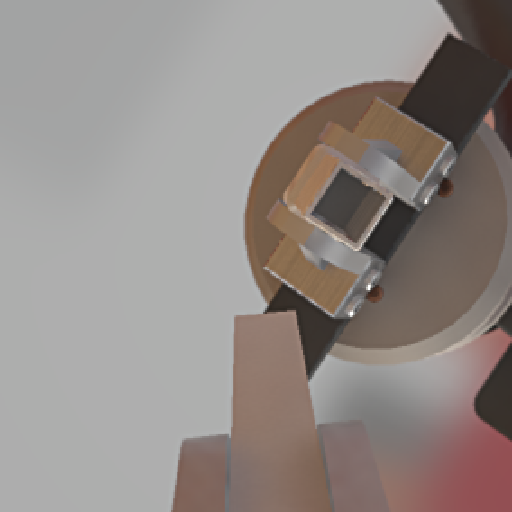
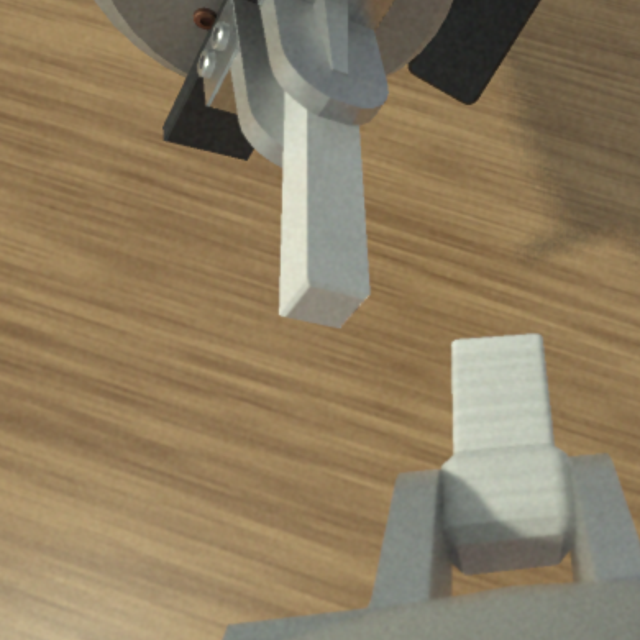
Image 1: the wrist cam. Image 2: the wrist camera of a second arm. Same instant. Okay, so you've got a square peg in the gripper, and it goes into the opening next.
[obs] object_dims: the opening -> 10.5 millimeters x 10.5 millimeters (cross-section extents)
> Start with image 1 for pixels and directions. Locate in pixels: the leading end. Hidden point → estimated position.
[267, 339]
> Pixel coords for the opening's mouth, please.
[348, 205]
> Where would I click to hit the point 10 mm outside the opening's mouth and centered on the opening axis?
[358, 213]
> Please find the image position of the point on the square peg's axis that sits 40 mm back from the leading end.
[276, 469]
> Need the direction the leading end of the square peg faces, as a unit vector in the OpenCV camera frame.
[-0.15, -0.26, 0.95]
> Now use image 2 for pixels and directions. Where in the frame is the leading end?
[324, 308]
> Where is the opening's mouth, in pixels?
[498, 358]
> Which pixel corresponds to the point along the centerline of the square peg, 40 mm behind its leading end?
[321, 136]
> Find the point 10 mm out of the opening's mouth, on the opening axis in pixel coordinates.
[495, 305]
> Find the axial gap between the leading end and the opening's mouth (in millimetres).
12.9 mm
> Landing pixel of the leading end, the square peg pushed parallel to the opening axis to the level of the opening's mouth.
[316, 379]
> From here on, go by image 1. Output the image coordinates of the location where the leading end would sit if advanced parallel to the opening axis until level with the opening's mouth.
[262, 319]
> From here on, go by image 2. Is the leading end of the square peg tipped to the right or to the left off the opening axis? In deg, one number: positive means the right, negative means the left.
6
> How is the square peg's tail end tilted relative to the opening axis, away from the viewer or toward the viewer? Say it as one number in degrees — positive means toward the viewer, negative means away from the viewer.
1
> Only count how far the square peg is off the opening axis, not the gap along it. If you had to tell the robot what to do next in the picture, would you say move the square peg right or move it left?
I'd say move it right.
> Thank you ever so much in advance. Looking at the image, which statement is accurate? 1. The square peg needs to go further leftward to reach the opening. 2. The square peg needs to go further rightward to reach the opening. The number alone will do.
2
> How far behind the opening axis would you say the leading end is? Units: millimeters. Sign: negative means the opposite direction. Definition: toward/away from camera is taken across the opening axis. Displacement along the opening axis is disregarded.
5.6
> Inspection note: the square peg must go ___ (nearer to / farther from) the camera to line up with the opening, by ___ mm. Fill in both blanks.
Nearer to, 5.6 mm
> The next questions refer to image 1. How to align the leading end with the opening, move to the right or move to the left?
Right
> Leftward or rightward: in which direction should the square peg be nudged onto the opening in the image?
Rightward
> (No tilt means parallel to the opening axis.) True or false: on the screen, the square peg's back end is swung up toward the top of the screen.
False
